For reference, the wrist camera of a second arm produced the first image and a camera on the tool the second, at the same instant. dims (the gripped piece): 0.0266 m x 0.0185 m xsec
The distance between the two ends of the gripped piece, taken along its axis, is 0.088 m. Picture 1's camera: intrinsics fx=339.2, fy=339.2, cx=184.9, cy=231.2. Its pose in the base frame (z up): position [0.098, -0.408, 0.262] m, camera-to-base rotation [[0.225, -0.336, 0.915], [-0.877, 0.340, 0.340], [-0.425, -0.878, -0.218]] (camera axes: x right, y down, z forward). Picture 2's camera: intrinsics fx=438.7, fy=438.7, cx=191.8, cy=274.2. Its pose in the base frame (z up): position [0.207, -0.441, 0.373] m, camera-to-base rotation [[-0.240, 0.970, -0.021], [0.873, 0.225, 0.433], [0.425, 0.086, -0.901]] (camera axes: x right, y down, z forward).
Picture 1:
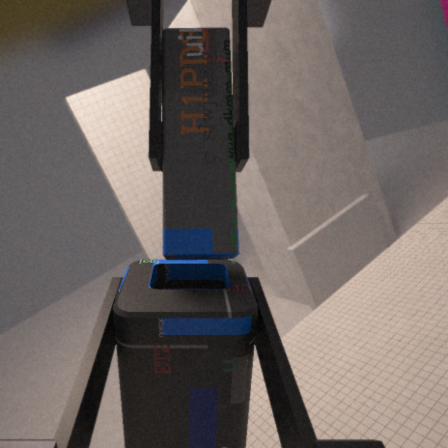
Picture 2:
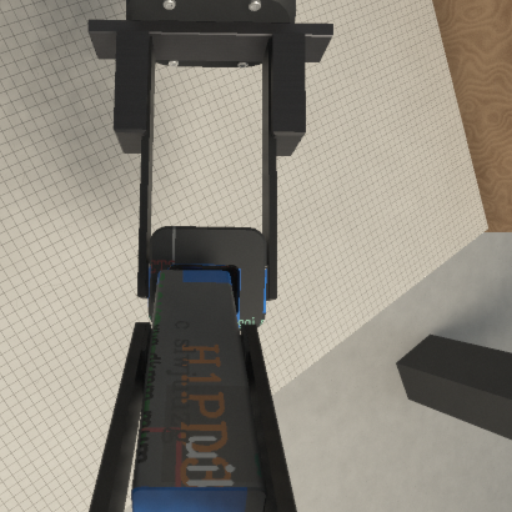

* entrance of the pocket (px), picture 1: (189, 275)
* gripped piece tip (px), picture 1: (200, 257)
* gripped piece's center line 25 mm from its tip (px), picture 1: (198, 192)
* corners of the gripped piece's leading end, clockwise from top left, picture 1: (163, 255), (238, 254), (232, 259), (166, 260)
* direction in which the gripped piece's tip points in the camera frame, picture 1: [0.02, 0.98, -0.17]
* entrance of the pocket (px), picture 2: (203, 290)
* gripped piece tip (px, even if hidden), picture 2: (193, 291)
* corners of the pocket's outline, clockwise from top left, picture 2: (167, 263), (239, 264), (239, 317), (166, 316)
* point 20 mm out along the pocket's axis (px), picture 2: (204, 291)
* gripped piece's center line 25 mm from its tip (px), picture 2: (194, 330)
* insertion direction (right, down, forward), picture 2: [0.00, 0.02, 1.00]
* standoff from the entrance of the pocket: 7.2 mm
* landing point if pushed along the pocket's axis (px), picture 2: (193, 290)
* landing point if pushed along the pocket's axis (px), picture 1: (199, 275)
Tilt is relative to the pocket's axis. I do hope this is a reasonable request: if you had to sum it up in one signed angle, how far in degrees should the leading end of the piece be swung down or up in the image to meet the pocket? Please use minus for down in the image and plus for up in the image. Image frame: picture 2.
-30°
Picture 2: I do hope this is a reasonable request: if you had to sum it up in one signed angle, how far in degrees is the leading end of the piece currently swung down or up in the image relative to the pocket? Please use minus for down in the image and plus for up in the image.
+30°
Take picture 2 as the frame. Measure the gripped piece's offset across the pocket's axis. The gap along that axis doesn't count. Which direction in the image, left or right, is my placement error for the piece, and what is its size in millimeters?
Left, 3.8 mm
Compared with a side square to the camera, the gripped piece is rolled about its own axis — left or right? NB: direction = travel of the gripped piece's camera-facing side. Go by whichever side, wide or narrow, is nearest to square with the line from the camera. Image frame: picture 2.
right
